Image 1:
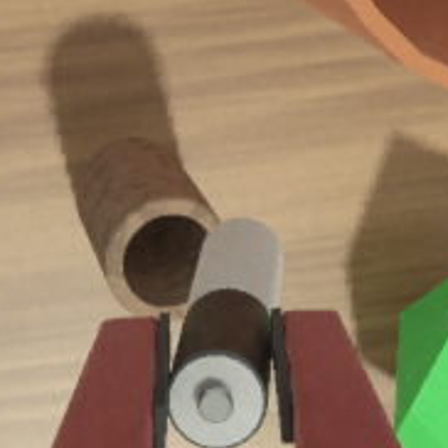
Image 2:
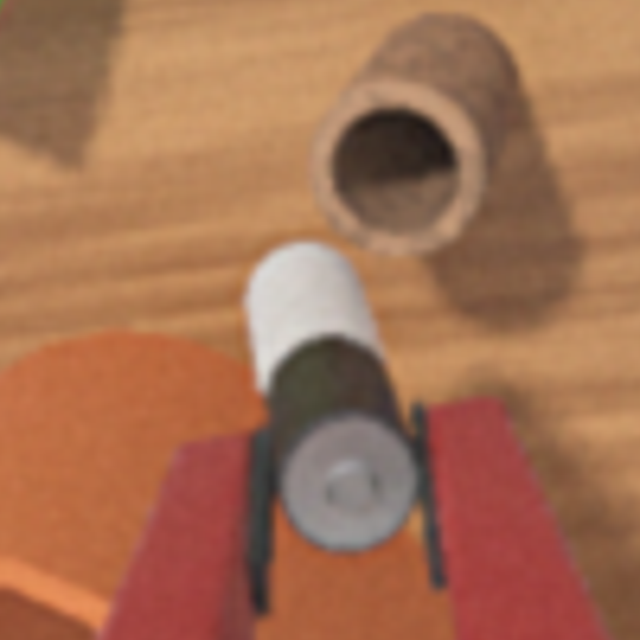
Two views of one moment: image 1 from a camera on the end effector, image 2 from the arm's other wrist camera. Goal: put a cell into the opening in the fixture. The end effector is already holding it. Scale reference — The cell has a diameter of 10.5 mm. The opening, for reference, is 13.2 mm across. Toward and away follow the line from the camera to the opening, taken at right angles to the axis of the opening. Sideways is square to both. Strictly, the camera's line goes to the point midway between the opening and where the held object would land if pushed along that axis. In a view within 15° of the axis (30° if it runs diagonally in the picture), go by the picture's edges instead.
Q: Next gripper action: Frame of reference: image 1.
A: Tilt the cell's back end 16° to the right, pivoting on its tip. Move the cell 6.0 mm to the left and 6.2 mm toward the bottom of the picture. Then slide it straight in.

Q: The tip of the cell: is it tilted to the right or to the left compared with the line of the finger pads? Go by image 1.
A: Right
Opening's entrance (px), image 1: [169, 260]
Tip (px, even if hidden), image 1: [241, 256]
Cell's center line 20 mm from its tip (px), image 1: [231, 314]
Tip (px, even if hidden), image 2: [304, 298]
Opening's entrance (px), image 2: [395, 170]
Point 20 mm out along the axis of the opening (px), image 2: [357, 232]
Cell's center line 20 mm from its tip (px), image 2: [322, 372]
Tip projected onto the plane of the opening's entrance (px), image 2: [343, 235]
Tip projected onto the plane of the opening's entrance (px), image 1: [211, 213]
